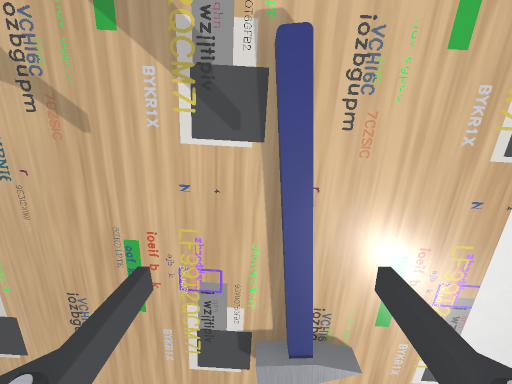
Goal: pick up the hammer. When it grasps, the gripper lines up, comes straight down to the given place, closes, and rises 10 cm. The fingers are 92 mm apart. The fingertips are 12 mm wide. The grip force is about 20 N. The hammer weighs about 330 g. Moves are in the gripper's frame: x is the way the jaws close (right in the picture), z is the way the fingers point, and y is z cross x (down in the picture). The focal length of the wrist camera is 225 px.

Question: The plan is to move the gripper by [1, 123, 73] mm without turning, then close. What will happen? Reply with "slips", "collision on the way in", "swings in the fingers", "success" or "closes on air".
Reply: success

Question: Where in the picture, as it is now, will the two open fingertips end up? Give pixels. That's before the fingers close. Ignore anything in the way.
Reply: [211, 342] and [317, 343]

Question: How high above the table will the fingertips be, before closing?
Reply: 11 mm
